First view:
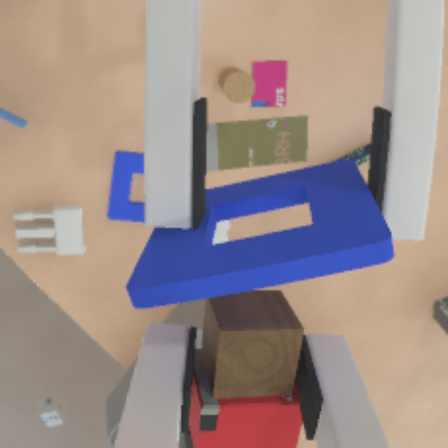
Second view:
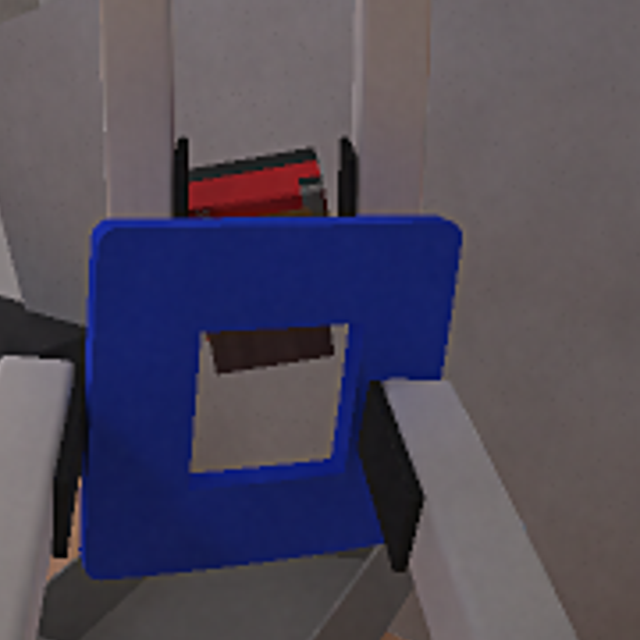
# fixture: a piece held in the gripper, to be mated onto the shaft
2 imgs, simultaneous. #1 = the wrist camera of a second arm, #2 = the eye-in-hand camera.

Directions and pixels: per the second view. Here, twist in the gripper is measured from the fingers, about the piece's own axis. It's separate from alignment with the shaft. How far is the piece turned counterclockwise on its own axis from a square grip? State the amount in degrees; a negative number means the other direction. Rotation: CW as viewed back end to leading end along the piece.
0.5
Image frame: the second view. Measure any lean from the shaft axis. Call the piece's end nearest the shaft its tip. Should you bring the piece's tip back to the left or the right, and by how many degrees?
The right, 19.9°
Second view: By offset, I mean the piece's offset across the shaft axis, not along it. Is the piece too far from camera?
Yes
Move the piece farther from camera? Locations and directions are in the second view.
No
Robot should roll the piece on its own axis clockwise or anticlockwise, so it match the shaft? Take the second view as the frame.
anticlockwise
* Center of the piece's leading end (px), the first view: (262, 232)
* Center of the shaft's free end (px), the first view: (253, 309)
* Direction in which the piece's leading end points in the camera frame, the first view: [0.26, 0.91, 0.31]
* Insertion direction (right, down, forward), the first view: [-0.09, 0.96, 0.28]
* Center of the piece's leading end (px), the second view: (265, 394)
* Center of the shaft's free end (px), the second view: (265, 311)
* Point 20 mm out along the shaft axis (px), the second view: (269, 373)
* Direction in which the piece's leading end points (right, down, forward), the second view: [-0.28, -0.18, 0.94]
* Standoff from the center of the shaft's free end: 17.0 mm
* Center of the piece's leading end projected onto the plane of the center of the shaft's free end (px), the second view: (263, 340)
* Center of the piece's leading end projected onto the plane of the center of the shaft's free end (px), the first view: (253, 299)
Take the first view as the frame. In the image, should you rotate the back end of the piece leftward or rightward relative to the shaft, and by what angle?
Rightward, 19.3°
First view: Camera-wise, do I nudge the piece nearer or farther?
nearer
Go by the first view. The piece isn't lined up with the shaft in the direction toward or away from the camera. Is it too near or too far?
Too far
